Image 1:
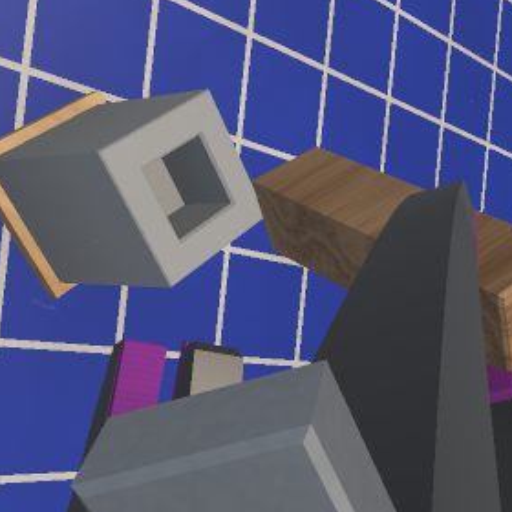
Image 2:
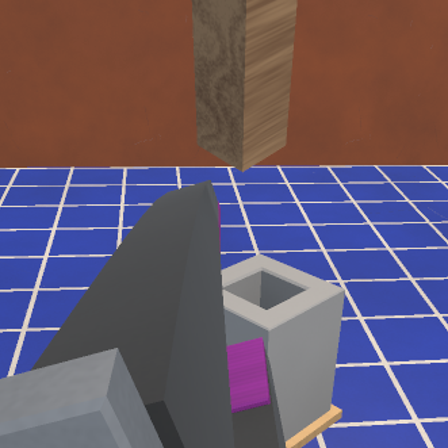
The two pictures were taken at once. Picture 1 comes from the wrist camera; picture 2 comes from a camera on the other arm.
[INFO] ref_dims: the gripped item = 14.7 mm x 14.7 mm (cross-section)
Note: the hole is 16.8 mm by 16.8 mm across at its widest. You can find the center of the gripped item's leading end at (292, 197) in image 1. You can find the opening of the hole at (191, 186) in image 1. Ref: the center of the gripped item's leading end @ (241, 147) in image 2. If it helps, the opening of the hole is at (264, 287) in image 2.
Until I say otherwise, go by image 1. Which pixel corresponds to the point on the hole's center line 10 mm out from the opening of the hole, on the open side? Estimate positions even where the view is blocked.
(221, 185)
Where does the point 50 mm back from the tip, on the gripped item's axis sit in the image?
(489, 289)
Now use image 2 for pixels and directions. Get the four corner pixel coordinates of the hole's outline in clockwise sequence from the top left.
(220, 286), (261, 268), (307, 287), (266, 308)
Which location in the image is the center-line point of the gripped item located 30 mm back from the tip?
(244, 21)
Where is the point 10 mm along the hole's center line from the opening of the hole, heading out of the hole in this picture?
(265, 253)
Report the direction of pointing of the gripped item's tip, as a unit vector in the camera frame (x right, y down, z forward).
[-0.02, 0.65, 0.76]
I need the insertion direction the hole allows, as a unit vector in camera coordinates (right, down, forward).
[-0.03, 0.86, 0.51]
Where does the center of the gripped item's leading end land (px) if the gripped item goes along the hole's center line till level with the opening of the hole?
(236, 297)
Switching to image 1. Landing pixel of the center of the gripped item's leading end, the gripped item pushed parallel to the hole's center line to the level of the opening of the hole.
(156, 202)
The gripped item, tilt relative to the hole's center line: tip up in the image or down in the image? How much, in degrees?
up, 17°
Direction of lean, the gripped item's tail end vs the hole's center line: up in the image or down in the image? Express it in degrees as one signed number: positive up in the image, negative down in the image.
-17
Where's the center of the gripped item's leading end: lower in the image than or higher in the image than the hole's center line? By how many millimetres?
lower, 3 mm
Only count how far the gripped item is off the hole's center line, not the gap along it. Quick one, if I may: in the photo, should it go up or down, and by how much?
Up, 3 mm
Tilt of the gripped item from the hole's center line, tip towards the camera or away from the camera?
away
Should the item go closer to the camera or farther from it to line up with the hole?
Farther
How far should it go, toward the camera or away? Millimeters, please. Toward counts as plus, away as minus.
-9 mm
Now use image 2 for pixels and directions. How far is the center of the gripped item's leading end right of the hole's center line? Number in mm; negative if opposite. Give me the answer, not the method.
-7
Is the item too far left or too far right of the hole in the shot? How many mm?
Left, 7 mm
